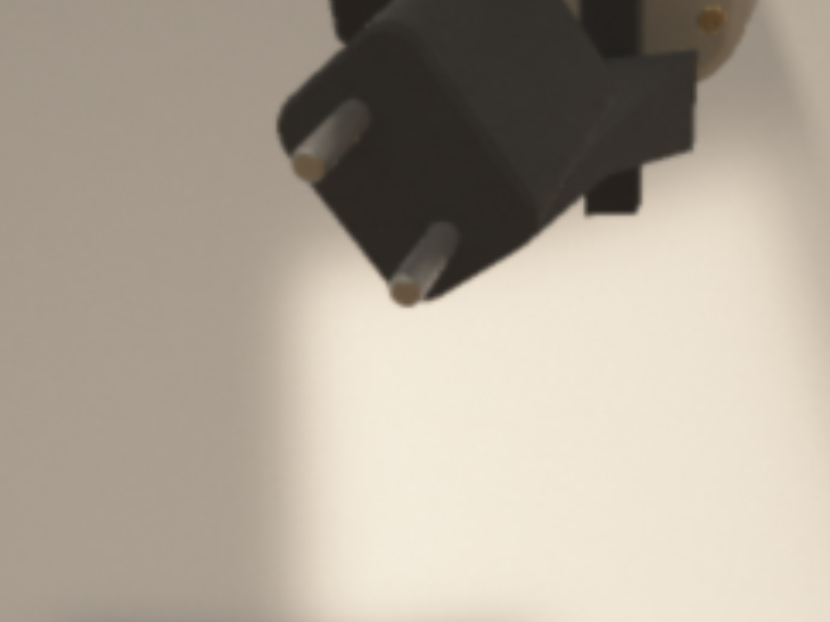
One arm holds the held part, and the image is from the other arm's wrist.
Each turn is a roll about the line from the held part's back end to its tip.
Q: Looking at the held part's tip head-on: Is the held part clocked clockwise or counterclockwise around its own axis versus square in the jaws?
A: Counterclockwise
